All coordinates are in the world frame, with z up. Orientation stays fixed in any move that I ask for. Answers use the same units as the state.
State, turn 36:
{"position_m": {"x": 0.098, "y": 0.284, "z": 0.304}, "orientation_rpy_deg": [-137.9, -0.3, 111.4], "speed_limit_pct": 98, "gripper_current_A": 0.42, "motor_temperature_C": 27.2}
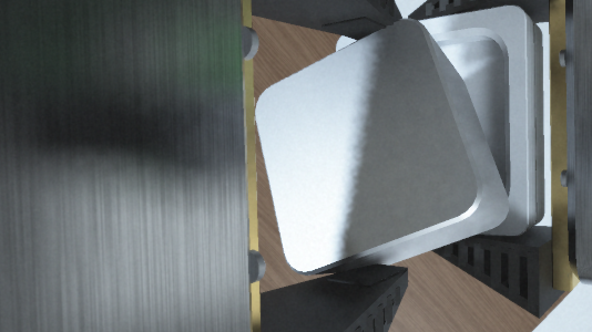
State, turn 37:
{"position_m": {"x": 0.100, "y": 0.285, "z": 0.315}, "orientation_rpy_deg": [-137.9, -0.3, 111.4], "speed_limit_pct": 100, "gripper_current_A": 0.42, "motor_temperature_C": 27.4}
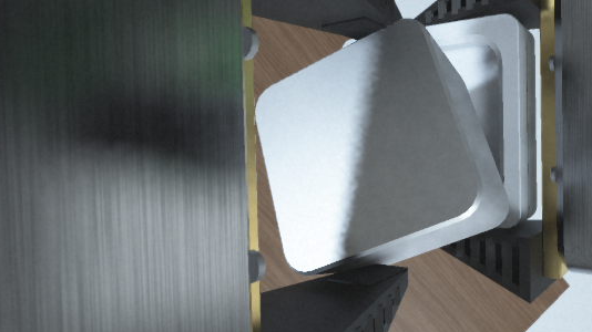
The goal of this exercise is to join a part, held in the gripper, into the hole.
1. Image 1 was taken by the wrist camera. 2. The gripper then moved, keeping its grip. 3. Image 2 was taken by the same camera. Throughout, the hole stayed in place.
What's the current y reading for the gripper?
0.285
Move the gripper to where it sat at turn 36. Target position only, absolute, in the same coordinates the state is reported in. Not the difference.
{"x": 0.098, "y": 0.284, "z": 0.304}
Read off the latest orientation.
[-137.9, -0.3, 111.4]
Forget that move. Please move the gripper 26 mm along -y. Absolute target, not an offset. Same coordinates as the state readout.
{"x": 0.100, "y": 0.259, "z": 0.315}
